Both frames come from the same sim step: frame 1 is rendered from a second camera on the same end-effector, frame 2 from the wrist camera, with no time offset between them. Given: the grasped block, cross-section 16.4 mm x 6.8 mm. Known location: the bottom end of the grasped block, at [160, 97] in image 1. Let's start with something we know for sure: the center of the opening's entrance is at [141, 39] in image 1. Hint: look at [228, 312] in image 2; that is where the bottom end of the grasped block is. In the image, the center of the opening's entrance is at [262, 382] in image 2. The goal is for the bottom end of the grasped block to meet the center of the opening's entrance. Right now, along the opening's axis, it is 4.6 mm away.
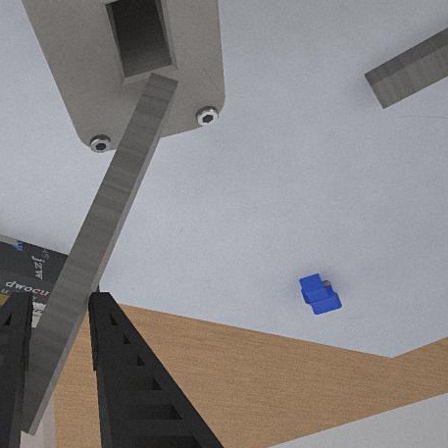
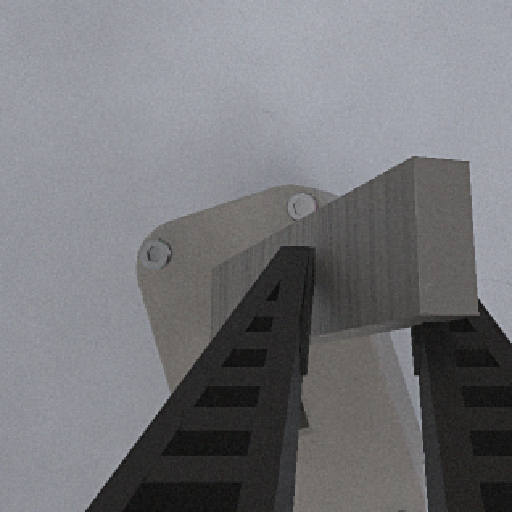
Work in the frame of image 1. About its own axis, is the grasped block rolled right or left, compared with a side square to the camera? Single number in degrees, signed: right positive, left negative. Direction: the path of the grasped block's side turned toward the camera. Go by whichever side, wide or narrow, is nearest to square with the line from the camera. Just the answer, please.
-6

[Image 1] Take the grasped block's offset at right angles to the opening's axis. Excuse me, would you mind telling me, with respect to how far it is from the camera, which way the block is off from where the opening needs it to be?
Too far from the camera

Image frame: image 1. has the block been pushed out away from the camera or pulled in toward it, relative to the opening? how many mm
pushed out away from the camera, 15.1 mm

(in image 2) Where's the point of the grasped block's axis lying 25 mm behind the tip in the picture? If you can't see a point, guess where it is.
[268, 298]

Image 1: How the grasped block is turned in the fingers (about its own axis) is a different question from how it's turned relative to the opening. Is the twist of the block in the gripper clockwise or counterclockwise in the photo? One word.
counterclockwise

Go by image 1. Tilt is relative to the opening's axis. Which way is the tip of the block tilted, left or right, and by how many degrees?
Right, 29 degrees

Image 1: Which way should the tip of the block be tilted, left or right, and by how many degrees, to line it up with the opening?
Left, 29 degrees

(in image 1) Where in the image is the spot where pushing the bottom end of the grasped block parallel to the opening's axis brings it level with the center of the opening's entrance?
[157, 85]

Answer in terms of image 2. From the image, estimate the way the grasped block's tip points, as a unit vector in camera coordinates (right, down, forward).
[-0.40, 0.26, 0.88]

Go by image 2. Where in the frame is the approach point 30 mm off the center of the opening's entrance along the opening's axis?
[230, 419]

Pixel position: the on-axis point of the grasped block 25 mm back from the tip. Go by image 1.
[124, 178]

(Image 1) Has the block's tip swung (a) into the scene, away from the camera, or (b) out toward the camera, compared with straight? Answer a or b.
b

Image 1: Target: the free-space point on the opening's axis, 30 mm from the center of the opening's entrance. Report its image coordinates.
[162, 130]

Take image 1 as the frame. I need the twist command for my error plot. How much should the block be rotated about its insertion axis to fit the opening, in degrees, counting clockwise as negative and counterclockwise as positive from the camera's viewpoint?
18°

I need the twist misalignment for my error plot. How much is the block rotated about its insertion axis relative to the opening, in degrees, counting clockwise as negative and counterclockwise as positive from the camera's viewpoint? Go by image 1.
-18°

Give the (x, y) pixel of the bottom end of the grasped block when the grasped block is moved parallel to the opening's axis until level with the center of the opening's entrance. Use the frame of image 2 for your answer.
[233, 309]

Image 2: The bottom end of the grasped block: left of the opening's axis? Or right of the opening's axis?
left

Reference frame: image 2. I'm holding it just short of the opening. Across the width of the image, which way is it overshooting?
To the left.

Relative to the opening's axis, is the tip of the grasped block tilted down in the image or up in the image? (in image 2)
down
